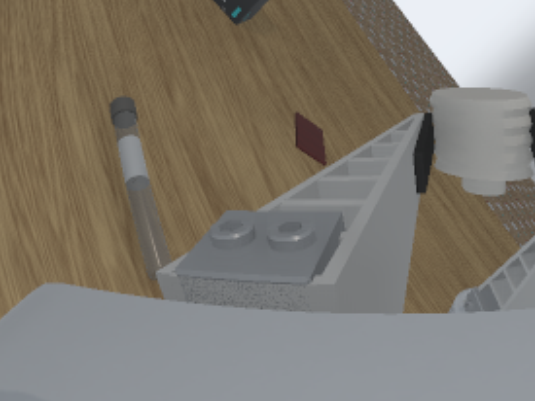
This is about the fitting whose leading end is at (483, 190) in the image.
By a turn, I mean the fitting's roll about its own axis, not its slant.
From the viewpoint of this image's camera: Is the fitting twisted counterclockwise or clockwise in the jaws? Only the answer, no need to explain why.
Clockwise
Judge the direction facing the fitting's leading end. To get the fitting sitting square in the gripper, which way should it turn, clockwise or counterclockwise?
Clockwise
